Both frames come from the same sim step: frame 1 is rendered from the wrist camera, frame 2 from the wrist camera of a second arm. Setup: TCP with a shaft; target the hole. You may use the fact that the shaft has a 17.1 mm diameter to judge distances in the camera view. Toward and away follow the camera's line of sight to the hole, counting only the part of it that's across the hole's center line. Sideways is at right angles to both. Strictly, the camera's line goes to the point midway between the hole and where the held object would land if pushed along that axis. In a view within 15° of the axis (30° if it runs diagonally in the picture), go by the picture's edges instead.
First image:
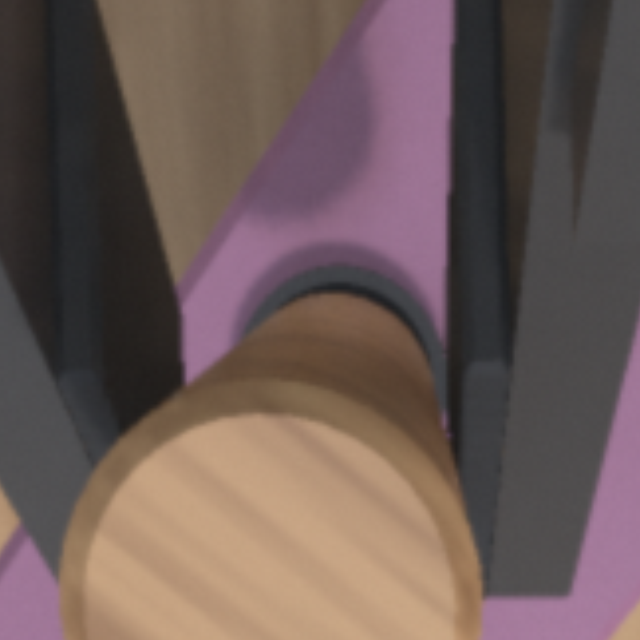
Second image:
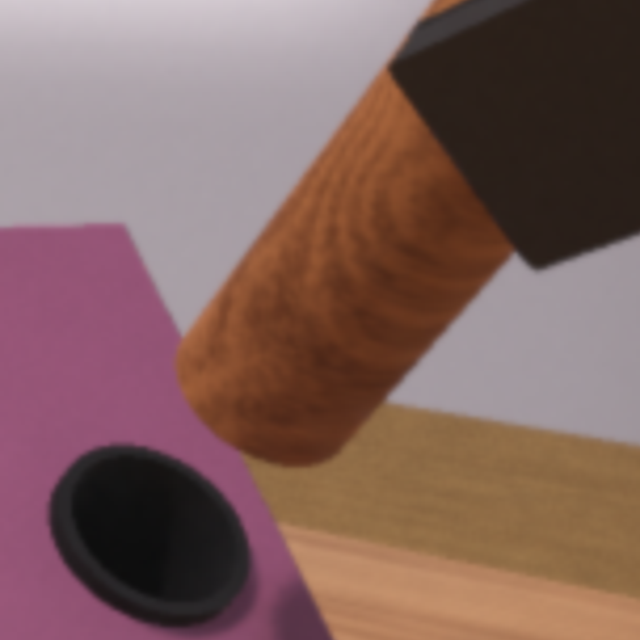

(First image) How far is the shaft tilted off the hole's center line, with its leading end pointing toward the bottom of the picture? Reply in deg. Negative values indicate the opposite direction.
0
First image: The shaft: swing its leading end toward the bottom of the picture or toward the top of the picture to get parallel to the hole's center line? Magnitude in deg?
0°
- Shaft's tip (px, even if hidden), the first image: (334,405)
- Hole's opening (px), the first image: (340,385)
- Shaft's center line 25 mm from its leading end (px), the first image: (325,434)
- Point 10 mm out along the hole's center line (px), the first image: (338,394)
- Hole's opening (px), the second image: (154,527)
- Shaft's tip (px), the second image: (257,398)
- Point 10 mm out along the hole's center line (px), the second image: (200,470)
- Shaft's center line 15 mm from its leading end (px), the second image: (339,296)
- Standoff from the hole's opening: 21.6 mm
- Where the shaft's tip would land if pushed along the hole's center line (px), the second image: (154,527)
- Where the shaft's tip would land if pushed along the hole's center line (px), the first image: (340,386)
